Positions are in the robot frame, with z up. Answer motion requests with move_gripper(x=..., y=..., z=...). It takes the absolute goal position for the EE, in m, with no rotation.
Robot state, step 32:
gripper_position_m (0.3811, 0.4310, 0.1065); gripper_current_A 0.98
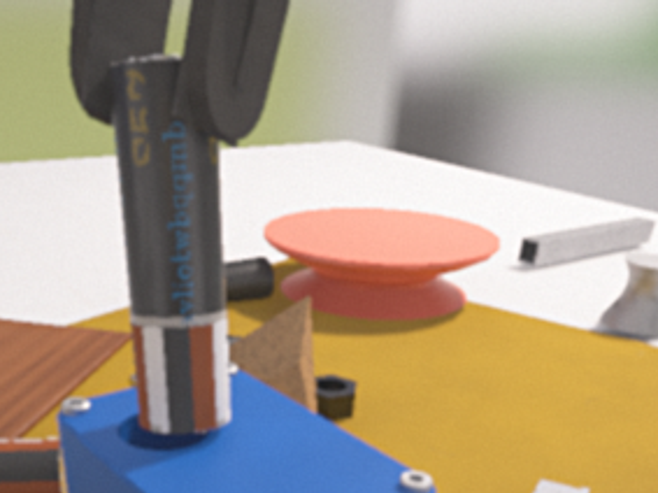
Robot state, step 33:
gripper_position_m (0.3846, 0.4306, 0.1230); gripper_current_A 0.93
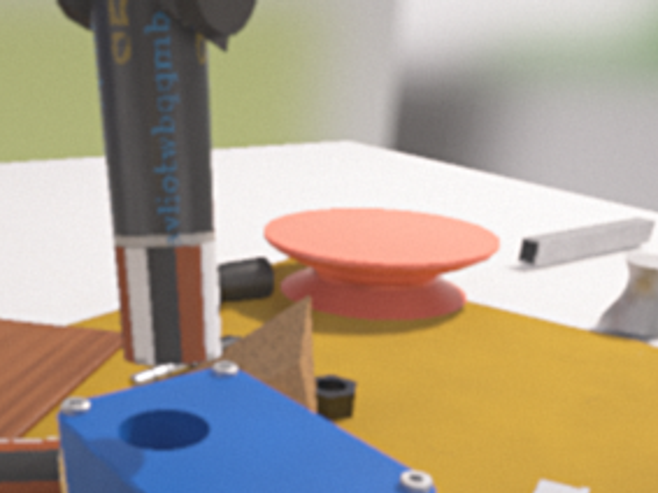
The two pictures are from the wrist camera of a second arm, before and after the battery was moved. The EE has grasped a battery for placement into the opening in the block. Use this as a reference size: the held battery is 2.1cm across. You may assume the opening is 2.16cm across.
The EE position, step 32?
(0.3811, 0.4310, 0.1065)
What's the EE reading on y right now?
0.4306 m
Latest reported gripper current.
0.93 A
